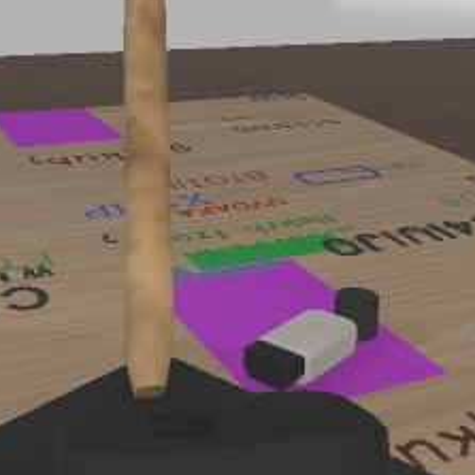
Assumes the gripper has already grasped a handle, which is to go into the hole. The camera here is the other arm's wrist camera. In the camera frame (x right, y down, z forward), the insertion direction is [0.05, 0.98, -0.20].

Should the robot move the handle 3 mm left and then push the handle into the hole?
No. That move goes the wrong way. Swing the handle's tail end 17° closer to the camera, pivoting on its leading end. Turn it 2° counterclockwise, as seen from its tail end. Shift the handle 3 mm right. Then slide it straight in.
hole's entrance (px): (181, 423)
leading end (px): (149, 392)
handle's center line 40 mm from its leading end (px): (144, 32)
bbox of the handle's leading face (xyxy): [134, 385, 164, 397]
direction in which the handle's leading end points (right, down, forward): [0.09, 0.87, -0.48]
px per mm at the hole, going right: 10.3
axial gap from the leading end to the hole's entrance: 3 mm
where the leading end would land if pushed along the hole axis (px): (150, 426)
